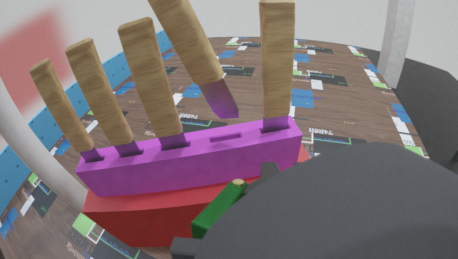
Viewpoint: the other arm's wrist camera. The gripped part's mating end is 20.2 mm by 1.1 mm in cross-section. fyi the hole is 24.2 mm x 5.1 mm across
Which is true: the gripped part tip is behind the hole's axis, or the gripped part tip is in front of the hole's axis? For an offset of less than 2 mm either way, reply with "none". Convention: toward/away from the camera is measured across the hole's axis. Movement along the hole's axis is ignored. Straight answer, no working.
none
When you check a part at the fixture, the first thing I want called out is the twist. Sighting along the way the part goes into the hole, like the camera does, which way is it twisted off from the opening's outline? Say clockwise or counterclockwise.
clockwise
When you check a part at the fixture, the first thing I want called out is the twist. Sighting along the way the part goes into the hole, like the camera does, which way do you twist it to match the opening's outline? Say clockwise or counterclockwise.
counterclockwise
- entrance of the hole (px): [225, 137]
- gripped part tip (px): [229, 118]
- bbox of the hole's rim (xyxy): [209, 132, 241, 142]
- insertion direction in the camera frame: [0.10, 0.75, 0.65]
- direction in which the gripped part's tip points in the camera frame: [0.36, 0.67, 0.64]
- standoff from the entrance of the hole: 0.0171 m
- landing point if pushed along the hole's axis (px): [231, 135]
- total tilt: 16 deg
